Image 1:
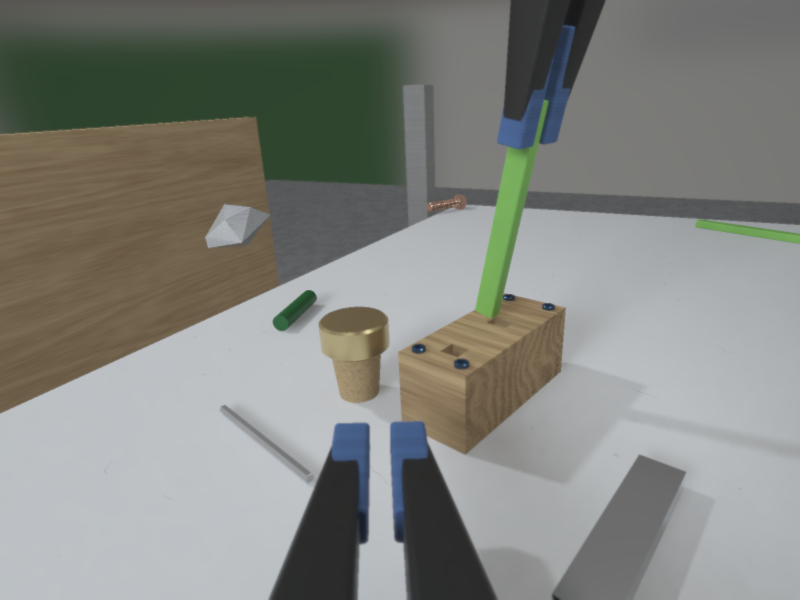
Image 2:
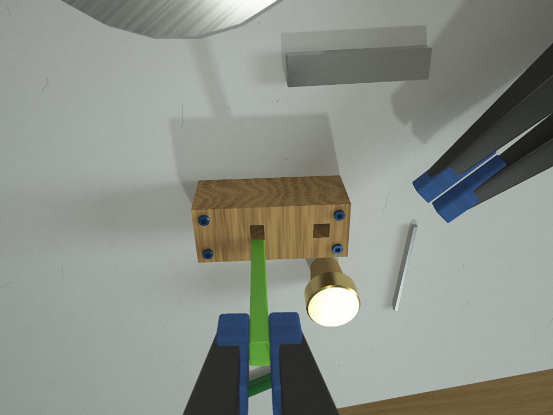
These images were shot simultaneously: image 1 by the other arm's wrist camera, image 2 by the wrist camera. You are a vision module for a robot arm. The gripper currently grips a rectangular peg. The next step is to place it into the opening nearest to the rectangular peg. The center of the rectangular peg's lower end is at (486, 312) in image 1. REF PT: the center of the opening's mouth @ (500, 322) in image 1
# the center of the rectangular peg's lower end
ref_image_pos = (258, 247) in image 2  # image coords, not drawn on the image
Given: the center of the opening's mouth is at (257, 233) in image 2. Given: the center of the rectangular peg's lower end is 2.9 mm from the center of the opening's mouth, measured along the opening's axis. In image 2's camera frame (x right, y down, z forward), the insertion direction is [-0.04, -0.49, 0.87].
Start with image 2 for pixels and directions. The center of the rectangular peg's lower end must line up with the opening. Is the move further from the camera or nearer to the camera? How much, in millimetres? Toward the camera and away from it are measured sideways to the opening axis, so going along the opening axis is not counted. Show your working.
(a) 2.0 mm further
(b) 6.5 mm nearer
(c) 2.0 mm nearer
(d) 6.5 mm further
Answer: Image 2: leading end at (258, 247), opening at (257, 233)
Image 1: leading end at (486, 312), opening at (500, 322)
Let g be the gap along the axis, d the offset away from image 2's camera, and s the offset to the right in image 2
s ≈ 0.4 mm
In image 2 it looks 7.0 mm out along the axis: 0.54 g + 0.84 d = 7.0
In image 1 it looks 3.9 mm out along the axis: 0.91 g + 0.22 d - 0.34 s = 3.9
Solving: g = 2.9 mm, d = 6.5 mm
So: b

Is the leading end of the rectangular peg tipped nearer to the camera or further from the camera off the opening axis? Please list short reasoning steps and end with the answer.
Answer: Leading end at (258, 247)
50 mm back along its center line: (258, 298)
If it were straight, that would be at (258, 320)
The difference has a component of 20.4 px nearer to the camera
At about 1.97 px/mm, that's 20.4 / 1.97 = 10.4 mm
Its back end leans asin(10.4 / 50) = 12° that way, so its leading end points further from the camera
So: further

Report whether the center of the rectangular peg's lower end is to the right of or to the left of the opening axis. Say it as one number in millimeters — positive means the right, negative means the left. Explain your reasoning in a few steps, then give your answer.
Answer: Leading end at (258, 247), opening at (257, 233)
Gap along the axis ≈ 2.9 mm
Pushed straight in, it lands at (258, 244)
Its miss has a component of 0.9 px to the right
Scale that way ≈ 2.04 px/mm
Offset = 0.9 / 2.04 = 0.4 mm
So: 0.4
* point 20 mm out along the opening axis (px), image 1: (501, 276)
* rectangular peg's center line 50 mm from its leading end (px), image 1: (511, 197)
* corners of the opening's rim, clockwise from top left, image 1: (486, 322), (495, 317), (514, 322), (505, 327)
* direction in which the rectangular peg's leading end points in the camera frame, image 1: [-0.10, 0.86, 0.49]
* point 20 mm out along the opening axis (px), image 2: (257, 257)
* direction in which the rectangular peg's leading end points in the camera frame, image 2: [-0.05, -0.30, 0.95]
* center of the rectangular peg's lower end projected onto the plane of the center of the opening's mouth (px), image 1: (486, 318)
